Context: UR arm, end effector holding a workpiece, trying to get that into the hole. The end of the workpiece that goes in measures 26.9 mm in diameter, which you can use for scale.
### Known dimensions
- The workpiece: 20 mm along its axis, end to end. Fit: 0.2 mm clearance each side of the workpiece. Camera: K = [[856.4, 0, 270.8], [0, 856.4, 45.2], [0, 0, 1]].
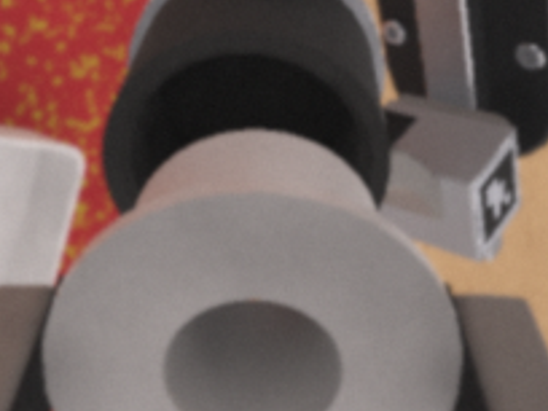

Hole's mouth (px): (245, 165)
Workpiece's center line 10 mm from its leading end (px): (254, 301)
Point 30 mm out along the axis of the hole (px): (223, 349)
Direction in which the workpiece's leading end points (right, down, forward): [0.00, -0.37, 0.93]
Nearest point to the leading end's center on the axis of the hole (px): (240, 209)
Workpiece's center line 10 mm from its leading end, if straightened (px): (250, 302)
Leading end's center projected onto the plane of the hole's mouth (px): (259, 195)
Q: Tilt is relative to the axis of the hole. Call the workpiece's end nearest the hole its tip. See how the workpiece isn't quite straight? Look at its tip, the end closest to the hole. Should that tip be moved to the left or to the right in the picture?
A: Right
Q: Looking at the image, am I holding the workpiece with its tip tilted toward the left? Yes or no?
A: Yes
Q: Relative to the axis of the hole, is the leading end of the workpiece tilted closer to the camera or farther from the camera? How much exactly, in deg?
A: 1° farther
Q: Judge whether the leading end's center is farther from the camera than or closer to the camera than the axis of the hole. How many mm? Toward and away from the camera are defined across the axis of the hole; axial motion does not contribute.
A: 3.9 mm farther
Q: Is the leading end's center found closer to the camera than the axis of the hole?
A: No
